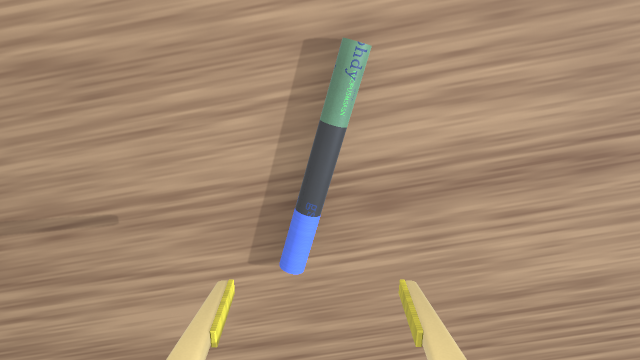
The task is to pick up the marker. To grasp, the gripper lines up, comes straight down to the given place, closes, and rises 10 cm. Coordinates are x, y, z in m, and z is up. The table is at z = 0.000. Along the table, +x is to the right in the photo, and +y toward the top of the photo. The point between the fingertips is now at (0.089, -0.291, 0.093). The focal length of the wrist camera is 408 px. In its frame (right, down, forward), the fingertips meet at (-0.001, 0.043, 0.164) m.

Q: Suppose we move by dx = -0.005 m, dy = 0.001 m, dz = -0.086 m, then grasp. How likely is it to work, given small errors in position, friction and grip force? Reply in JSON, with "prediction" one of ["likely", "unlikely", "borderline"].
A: {"prediction": "borderline"}

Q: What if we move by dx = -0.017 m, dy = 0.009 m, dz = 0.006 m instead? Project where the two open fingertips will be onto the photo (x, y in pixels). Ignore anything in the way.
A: (185, 275) and (358, 275)

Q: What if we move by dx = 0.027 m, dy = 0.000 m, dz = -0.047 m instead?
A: (306, 233) and (434, 233)

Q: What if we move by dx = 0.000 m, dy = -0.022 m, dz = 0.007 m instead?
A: (234, 343) and (399, 343)

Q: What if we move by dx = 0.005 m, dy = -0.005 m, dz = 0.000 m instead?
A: (248, 296) and (411, 295)
